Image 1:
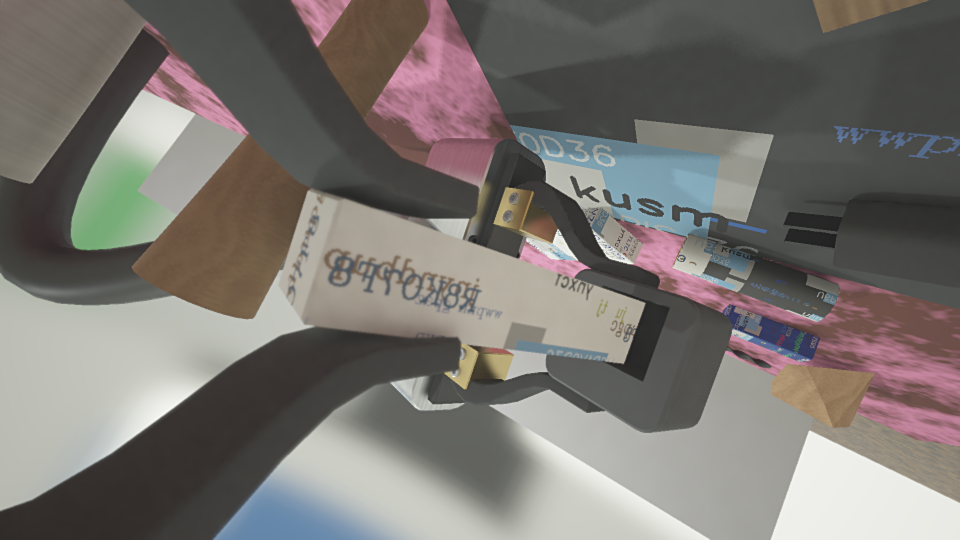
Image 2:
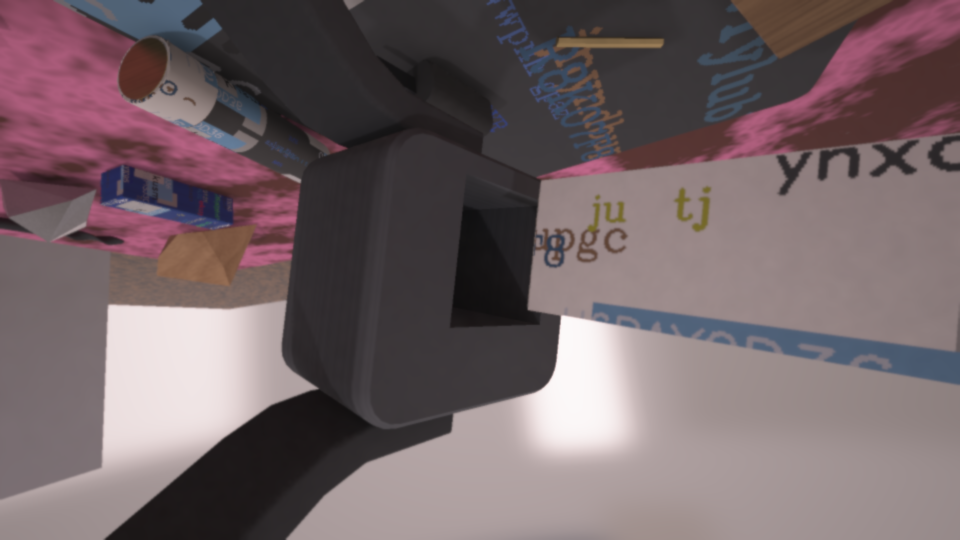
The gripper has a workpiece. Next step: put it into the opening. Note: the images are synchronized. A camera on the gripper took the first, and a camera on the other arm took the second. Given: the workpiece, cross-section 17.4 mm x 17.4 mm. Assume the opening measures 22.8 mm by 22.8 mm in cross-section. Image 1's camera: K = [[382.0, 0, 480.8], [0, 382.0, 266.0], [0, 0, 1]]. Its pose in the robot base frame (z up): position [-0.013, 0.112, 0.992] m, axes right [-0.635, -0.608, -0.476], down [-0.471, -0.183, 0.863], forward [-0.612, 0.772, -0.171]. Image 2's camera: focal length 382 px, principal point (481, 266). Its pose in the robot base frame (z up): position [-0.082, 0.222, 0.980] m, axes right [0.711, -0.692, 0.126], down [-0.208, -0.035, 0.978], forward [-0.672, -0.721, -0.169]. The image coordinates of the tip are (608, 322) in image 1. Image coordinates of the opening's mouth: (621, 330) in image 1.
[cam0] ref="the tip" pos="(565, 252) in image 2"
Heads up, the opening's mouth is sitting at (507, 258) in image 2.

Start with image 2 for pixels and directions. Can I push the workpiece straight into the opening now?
Yes. It's lined up and straight, so push it straight in.

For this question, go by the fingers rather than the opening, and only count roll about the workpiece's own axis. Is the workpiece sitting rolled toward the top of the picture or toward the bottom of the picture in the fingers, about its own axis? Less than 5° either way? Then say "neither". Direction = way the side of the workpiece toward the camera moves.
Up

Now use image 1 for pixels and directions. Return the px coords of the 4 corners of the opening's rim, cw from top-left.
(603, 285), (670, 307), (643, 382), (580, 350)

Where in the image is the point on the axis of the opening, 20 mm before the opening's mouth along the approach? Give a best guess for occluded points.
(584, 321)

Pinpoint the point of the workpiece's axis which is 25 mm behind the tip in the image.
(554, 309)

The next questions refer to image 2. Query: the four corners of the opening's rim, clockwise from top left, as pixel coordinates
(466, 173), (552, 205), (539, 324), (449, 327)

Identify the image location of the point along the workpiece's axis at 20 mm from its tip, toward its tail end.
(717, 258)

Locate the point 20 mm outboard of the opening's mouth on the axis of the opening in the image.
(624, 265)

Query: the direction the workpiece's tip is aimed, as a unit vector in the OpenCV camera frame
[-0.72, -0.06, 0.69]

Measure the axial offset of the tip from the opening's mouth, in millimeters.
10 mm

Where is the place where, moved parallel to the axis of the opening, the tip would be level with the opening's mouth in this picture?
(512, 250)

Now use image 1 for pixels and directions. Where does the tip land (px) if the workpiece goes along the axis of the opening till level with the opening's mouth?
(626, 326)

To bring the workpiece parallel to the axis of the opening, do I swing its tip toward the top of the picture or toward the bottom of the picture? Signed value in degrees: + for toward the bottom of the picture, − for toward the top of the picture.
0
